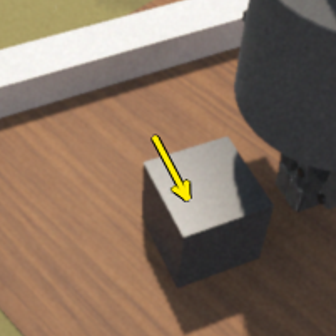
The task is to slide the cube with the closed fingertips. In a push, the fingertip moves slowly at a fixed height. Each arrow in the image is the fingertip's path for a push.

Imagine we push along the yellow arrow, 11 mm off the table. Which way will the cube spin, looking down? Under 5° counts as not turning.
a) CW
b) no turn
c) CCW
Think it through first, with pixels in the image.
The push goes from (155, 138) to (186, 197).
In the image, it goes mostly down.
The center of mass is at (202, 211). Projected to the push's height, it's at (201, 223).
The push's line passes through the center of mass.
Pushing down, through the center of mass, slides it with almost no turn.
Answer: b
